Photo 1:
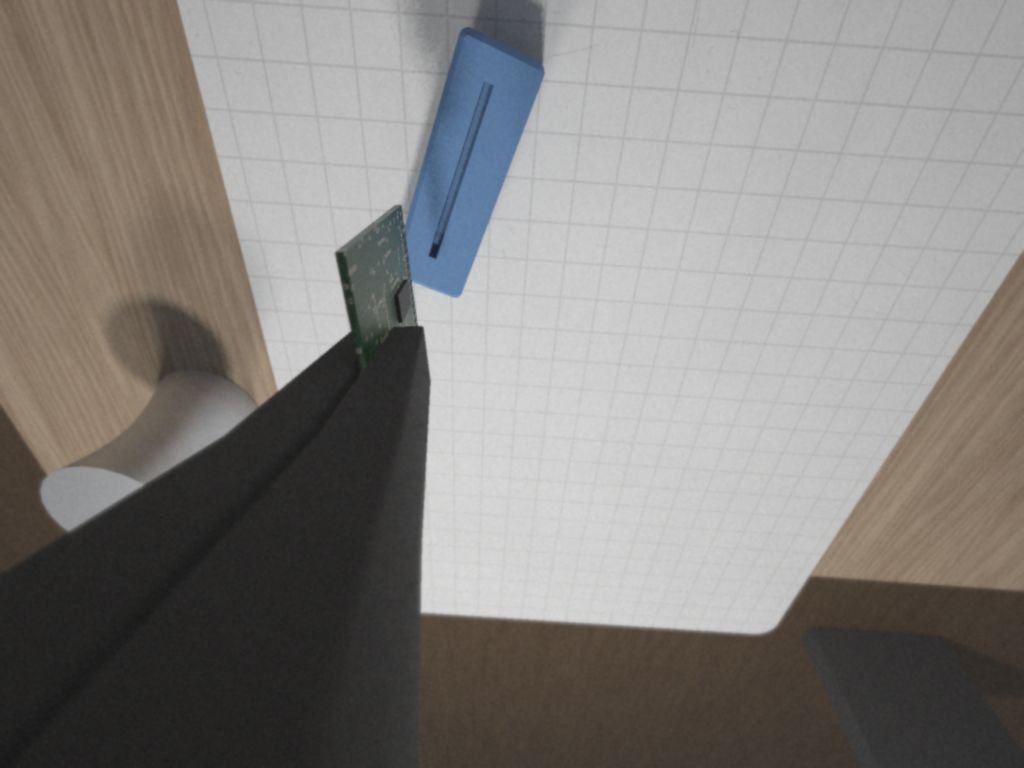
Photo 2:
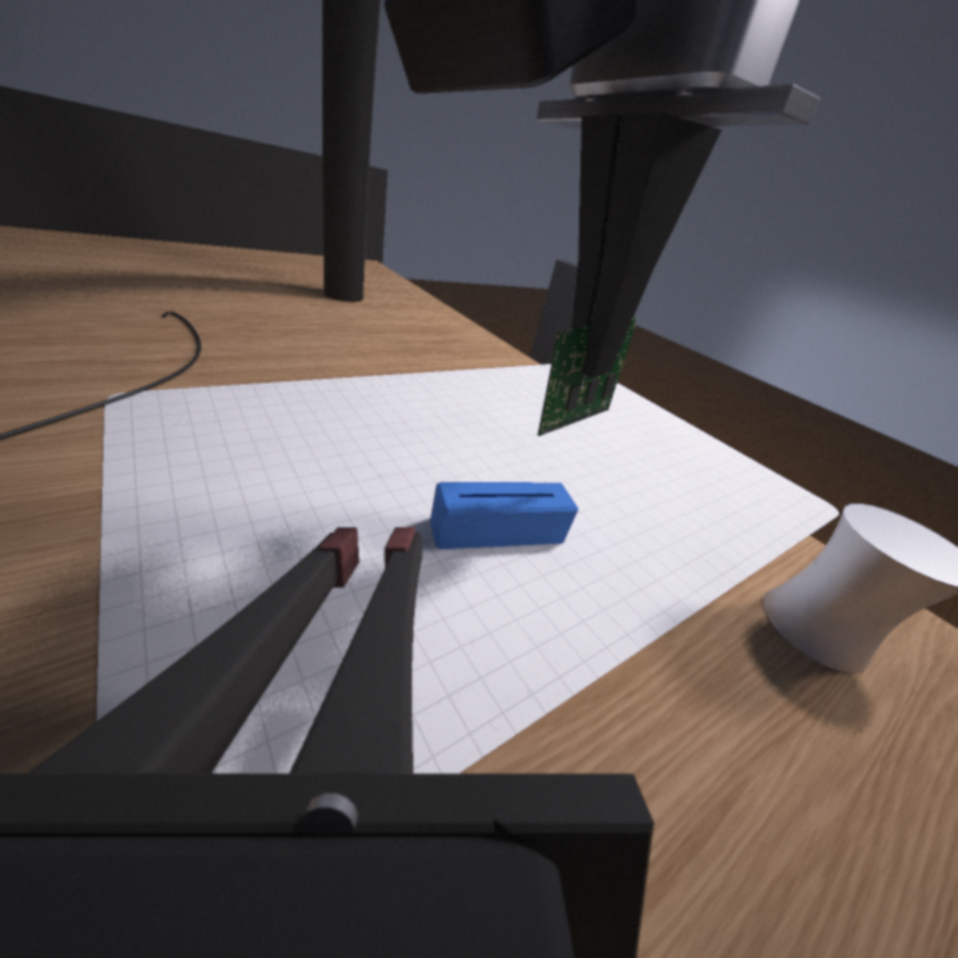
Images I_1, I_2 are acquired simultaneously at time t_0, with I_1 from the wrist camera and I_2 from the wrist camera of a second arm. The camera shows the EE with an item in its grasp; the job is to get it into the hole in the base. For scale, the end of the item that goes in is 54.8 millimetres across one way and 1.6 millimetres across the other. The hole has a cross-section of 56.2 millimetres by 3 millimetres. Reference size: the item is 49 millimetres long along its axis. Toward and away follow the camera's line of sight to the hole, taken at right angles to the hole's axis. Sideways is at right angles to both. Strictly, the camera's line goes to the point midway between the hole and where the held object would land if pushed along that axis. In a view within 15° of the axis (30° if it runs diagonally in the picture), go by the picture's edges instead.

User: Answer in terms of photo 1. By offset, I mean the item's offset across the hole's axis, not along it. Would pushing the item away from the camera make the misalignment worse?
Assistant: Yes
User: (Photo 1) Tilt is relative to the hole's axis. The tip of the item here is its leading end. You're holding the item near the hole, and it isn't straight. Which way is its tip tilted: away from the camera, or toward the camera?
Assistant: away
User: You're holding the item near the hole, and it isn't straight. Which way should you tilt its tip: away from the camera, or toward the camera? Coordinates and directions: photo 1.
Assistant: toward
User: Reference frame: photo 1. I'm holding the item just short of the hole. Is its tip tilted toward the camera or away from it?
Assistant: Away from the camera.
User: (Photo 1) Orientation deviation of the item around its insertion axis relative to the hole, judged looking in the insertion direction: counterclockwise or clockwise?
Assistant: counterclockwise
